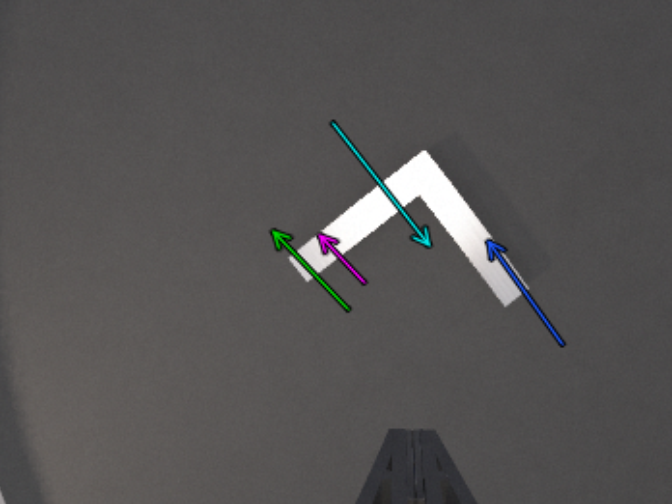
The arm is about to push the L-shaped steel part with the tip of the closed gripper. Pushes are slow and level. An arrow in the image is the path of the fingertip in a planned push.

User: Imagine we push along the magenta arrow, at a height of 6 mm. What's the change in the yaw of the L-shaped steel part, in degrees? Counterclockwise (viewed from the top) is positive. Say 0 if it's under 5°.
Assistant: -19
